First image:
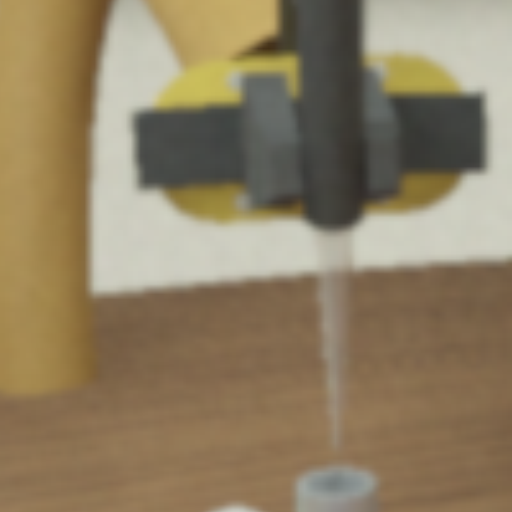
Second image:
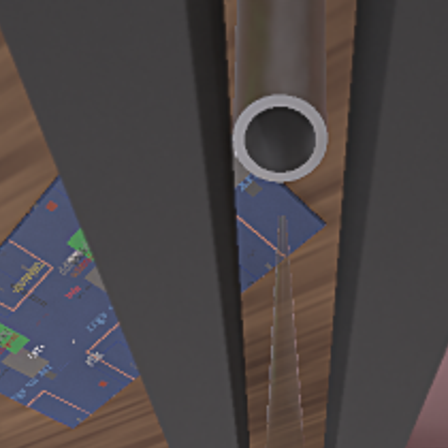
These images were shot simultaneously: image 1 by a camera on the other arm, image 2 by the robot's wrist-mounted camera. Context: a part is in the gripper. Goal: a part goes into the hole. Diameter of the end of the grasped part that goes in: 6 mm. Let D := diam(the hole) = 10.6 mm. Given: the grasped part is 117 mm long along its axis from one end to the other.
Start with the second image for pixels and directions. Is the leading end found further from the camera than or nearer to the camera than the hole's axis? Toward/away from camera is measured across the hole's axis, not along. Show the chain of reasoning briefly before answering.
The second image: leading end at [282, 218], hole at [280, 141]
The first image: leading end at [338, 450], hole at [336, 483]
Let g be the gap along the axis, d the offset away from the second image's camera, and s the offset to the right in the second image
s ≈ 0.4 mm
In the second image it looks 9.8 mm out along the axis: 0.64 g + 0.77 d = 9.8
In the first image it looks 5.4 mm out along the axis: 0.93 g - 0.37 d + 0.01 s = 5.4
Solving: g = 8.2 mm, d = 5.9 mm
=> further

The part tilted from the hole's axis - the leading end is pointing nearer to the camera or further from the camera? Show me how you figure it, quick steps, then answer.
Leading end at [282, 218]
30 mm back along its center line: [284, 407]
If it were straight, that would be at [281, 388]
The difference has a component of 21.4 px further from the camera
At about 4.15 px/mm, that's 21.4 / 4.15 = 5.2 mm
Its back end leans asin(5.2 / 30) = 10° that way, so its leading end points nearer to the camera
=> nearer

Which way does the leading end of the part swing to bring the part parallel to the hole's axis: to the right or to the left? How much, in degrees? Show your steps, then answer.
Leading end at [282, 218]
30 mm back along its center line: [284, 407]
If it were straight, that would be at [281, 388]
The difference has a component of 3.3 px to the right
At about 6.98 px/mm, that's 3.3 / 6.98 = 0.5 mm
Its back end leans asin(0.5 / 30) = 1° that way, so its leading end points to the left
=> 1 degree right
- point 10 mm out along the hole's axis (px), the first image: [334, 428]
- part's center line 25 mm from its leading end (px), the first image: [335, 311]
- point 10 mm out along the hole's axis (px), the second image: [279, 194]
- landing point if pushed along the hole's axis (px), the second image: [282, 176]
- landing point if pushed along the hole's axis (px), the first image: [340, 496]

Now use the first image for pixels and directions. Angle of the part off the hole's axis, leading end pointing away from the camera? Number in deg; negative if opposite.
10

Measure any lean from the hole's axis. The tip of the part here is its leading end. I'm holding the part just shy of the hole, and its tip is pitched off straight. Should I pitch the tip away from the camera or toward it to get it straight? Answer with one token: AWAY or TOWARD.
TOWARD
